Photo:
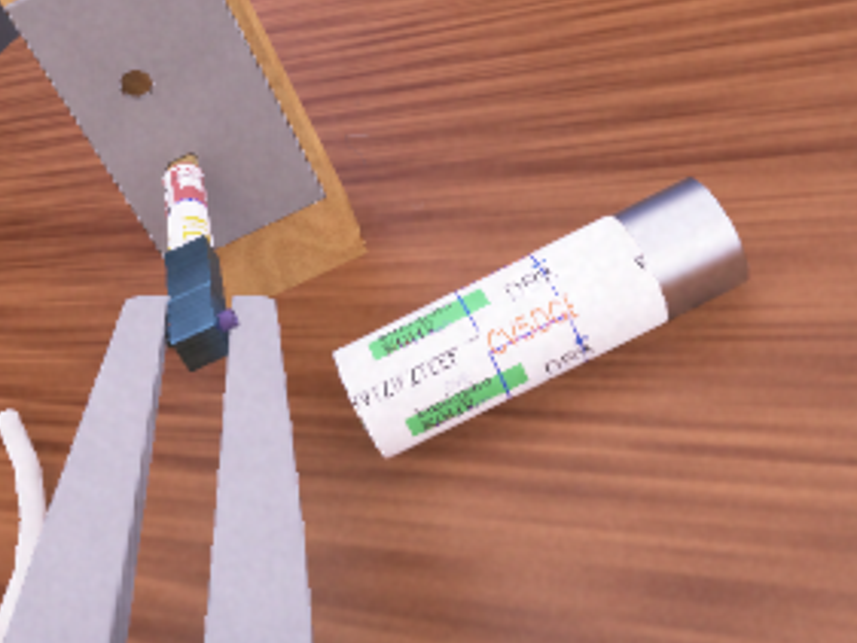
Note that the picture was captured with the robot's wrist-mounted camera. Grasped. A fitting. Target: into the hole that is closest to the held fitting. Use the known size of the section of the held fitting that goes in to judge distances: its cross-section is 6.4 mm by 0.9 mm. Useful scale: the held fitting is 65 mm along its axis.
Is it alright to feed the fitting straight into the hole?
Yes. It's lined up and straight, so slide it straight in.
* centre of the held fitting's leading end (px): [181, 160]
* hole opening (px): [180, 160]
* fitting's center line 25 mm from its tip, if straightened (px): [188, 221]
